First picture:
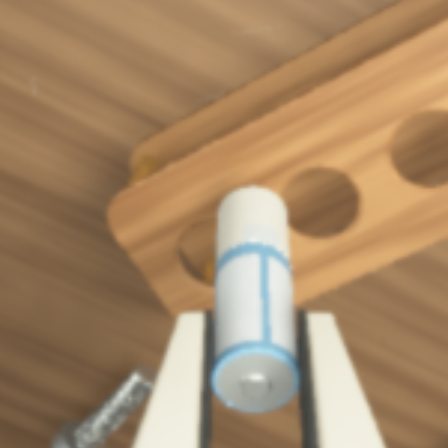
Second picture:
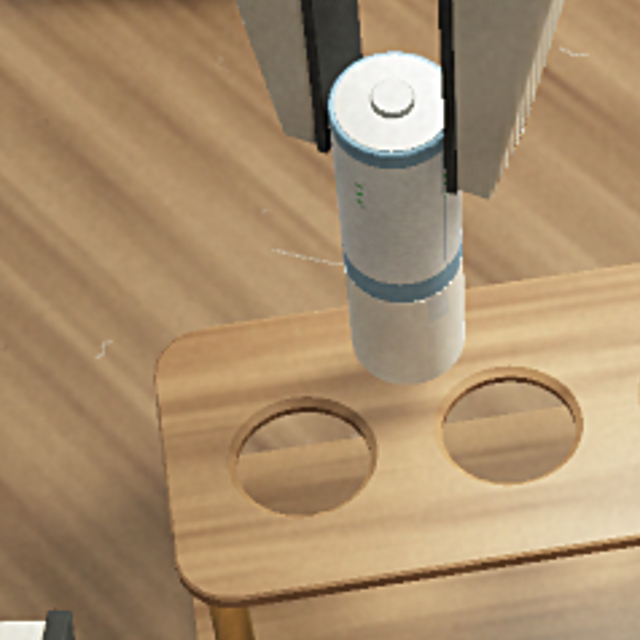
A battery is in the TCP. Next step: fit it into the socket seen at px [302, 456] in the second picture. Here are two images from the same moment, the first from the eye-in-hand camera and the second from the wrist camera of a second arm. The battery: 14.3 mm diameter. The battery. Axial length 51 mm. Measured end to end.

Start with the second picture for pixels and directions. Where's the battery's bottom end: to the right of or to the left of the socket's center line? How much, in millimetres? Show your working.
Tip at (408, 337), socket at (302, 456)
Gap along the axis ≈ 9.5 mm
Pushed straight in, it lands at (412, 383)
Its miss has a component of 118.5 px right
Scale that way ≈ 7.83 px/mm
Offset = 118.5 / 7.83 = 15.1 mm
Final answer: 15.1 mm right
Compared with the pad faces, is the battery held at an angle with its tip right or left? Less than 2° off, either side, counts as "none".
none
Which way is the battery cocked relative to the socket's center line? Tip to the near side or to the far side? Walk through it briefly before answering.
If it were straight, the battery would be seen about 39° from end-on
It's seen about 31° from end-on
Its back end leans 39 - 31 = 8° to the near side, so its tip points to the far side
Final answer: far side
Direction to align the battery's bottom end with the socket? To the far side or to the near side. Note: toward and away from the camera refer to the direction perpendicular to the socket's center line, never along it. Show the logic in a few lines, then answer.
The second picture: tip at (408, 337), socket at (302, 456)
The first picture: tip at (252, 215), socket at (215, 256)
Let g be the gap along the axis, d the offset away from the second picture's camera, and s the offset to the right in the second picture
s ≈ 15.1 mm
In the second picture it looks 12.8 mm out along the axis: 0.6 g + 0.8 d - 0.03 s = 12.8
In the first picture it looks -9.9 mm out along the axis: 0.5 g - 0.67 d - 0.55 s = -9.9
Solving: g = 9.5 mm, d = 9.5 mm
Final answer: near side
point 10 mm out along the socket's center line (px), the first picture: (211, 279)
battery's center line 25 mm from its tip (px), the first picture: (253, 289)
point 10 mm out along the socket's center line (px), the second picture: (295, 408)
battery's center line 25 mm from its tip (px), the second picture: (401, 228)
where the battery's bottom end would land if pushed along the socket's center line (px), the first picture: (254, 195)
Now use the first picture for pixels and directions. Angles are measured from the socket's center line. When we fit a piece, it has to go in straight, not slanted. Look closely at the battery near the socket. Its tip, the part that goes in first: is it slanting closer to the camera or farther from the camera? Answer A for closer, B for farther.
A
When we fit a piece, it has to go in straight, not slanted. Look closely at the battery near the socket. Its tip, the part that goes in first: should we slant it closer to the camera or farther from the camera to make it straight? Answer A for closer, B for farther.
B
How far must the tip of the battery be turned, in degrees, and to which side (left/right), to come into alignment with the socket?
5 degrees, right
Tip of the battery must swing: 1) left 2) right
2
